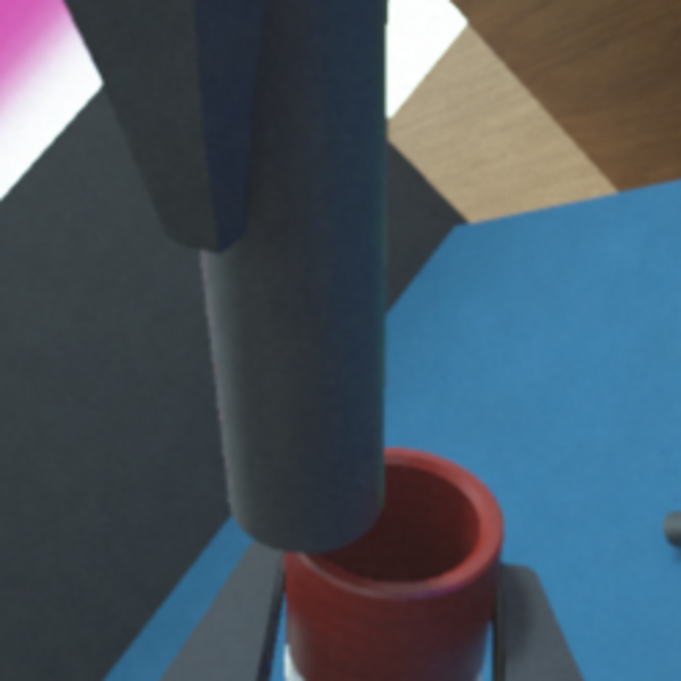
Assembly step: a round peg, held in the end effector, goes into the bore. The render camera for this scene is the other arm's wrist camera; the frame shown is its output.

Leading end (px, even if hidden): (307, 501)
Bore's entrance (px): (393, 514)
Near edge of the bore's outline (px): (394, 578)
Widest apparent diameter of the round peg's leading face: 138 px
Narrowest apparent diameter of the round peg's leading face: 98 px
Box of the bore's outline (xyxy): [307, 458, 481, 578]
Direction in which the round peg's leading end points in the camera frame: [0.05, 0.77, 0.64]
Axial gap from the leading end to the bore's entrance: 4.9 mm
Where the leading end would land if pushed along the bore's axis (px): (306, 537)

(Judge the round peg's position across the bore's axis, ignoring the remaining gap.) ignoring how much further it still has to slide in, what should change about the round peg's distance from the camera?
make it farther

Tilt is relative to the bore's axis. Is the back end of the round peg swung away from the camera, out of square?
No

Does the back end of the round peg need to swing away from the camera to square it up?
Yes

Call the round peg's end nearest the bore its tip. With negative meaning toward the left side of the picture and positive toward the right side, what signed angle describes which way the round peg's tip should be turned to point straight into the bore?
-2°

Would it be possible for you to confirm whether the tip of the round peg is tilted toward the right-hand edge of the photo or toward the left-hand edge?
It is tilted toward the right-hand edge.
